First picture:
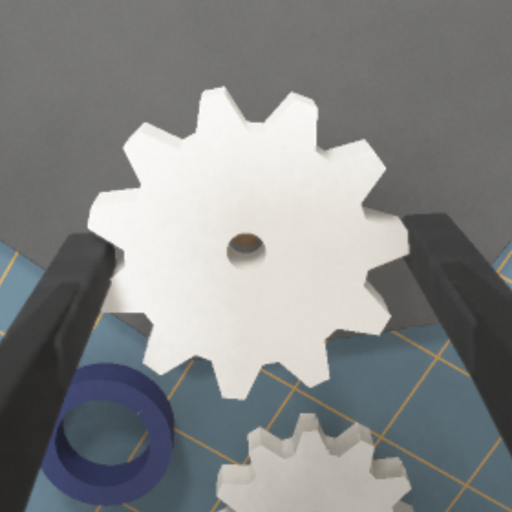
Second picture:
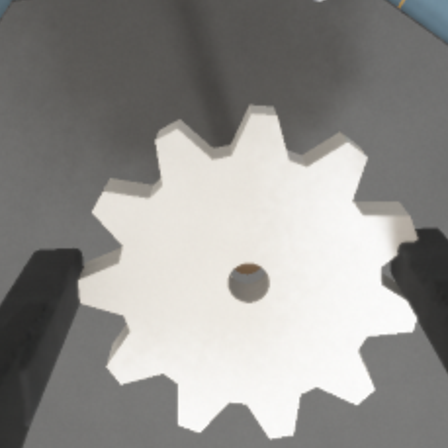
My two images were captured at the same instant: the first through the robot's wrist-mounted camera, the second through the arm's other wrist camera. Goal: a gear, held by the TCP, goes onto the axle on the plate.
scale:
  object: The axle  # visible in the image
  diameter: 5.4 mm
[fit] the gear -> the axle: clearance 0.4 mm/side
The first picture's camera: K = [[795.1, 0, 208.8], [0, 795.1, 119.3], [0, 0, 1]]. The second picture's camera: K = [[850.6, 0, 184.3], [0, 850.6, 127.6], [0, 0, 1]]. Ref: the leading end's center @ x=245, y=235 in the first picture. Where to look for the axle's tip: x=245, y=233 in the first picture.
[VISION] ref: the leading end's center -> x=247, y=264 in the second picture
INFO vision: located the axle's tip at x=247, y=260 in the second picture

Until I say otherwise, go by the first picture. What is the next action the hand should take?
It's lined up and straight, so slide it straight on.
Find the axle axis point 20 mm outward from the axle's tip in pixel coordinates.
x=246, y=278
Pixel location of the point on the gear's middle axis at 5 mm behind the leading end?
x=246, y=245
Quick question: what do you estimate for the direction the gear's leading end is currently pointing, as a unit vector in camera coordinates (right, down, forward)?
[0.03, -0.18, 0.98]
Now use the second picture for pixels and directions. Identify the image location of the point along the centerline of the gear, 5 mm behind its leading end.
x=248, y=276
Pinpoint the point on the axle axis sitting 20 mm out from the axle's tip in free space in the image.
x=252, y=311
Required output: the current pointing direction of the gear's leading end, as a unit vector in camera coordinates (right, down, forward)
[0.04, -0.19, 0.98]
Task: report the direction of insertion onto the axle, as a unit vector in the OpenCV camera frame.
[0.04, -0.19, 0.98]
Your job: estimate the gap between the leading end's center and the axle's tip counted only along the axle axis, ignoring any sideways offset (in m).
0.0015 m
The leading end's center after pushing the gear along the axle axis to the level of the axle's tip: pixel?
x=246, y=261
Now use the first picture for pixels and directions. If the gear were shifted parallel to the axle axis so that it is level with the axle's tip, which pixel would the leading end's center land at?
x=245, y=232
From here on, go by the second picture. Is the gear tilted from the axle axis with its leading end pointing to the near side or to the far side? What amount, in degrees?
0°
